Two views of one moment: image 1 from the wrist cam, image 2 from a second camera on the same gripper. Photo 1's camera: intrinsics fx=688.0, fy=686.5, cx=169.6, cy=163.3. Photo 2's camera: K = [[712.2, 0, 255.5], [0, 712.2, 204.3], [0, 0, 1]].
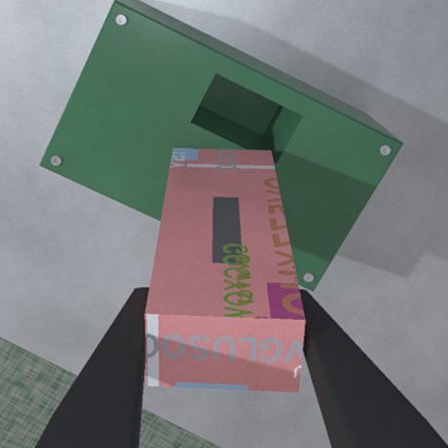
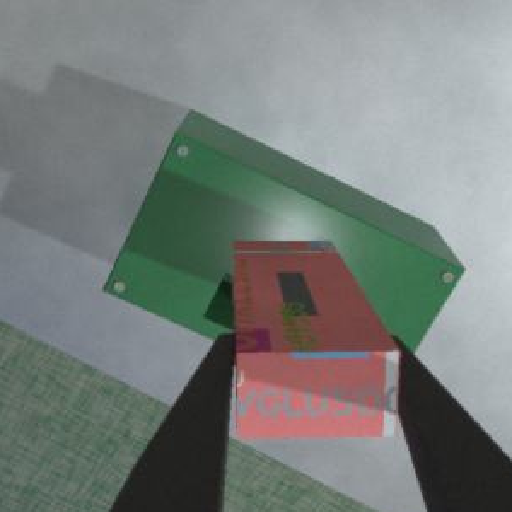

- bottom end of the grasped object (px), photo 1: [221, 174]
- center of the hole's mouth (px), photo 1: [246, 119]
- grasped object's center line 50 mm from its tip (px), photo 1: [221, 234]
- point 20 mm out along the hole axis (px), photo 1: [251, 131]
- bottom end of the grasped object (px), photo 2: [281, 267]
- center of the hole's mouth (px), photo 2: [257, 314]
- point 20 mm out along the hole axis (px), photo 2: [256, 337]
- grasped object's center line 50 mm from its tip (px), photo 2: [293, 309]
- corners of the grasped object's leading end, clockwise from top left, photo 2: [232, 241], [331, 240], [329, 293], [233, 294]
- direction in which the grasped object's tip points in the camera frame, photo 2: [-0.04, -0.18, 0.98]
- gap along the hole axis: 3.6 mm
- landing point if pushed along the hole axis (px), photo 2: [281, 264]
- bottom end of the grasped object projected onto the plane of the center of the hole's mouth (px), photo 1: [220, 172]
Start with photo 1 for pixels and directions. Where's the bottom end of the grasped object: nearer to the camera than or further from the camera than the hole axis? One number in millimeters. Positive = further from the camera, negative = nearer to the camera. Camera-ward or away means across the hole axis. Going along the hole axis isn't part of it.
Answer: 17.7
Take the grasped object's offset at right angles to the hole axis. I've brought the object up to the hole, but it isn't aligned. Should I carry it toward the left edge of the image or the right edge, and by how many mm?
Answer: The right edge, 15.7 mm
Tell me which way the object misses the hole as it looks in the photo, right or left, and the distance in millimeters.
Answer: Left, 15.7 millimeters
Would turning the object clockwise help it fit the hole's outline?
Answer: Yes.
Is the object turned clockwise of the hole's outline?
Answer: No.
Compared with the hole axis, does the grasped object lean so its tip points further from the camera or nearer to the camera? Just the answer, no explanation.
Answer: nearer
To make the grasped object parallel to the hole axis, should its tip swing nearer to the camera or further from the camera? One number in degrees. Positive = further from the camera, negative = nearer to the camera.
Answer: 5
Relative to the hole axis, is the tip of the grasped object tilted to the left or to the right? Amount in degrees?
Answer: right, 5°
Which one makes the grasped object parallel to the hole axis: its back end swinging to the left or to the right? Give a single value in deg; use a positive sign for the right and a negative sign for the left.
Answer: 5
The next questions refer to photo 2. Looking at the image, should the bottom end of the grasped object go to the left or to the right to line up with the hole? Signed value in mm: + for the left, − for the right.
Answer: 10.1
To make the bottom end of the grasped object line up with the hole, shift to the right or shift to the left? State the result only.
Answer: left
